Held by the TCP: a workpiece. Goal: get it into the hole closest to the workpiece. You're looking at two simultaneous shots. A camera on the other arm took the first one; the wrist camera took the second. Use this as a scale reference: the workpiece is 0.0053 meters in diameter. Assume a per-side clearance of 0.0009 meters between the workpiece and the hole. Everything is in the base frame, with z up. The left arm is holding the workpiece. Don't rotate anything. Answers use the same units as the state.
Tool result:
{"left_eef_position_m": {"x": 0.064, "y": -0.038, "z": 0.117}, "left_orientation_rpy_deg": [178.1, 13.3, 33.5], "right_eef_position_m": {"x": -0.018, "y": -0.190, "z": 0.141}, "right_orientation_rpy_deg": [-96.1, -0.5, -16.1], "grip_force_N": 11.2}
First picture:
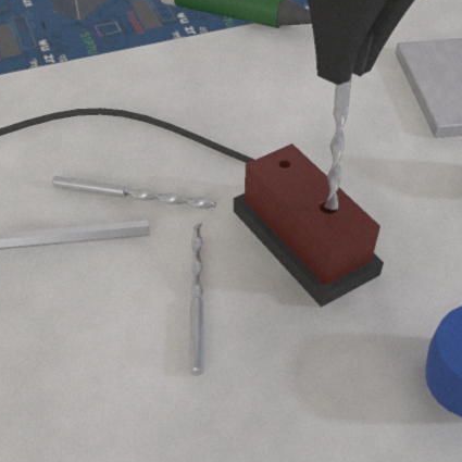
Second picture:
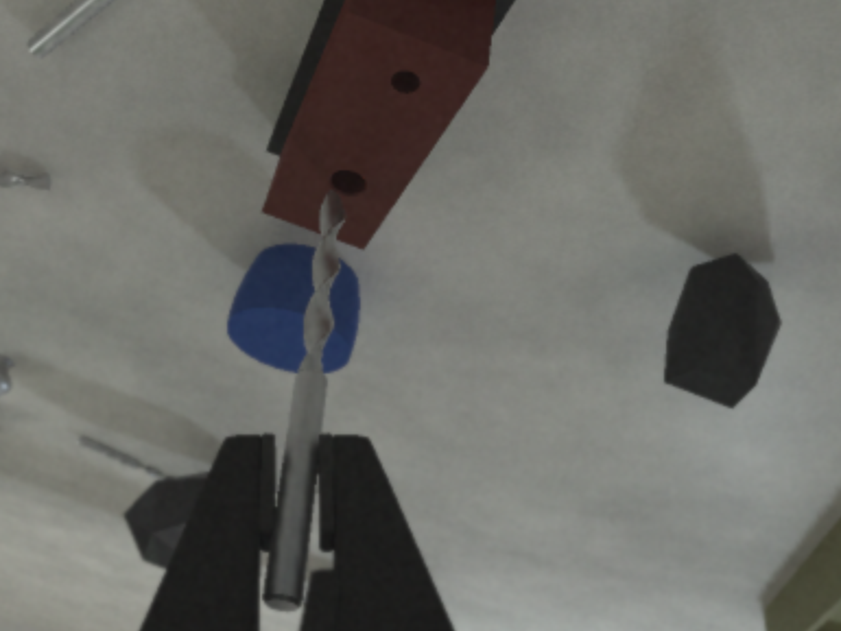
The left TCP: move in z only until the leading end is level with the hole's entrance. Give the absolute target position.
{"x": 0.064, "y": -0.038, "z": 0.114}
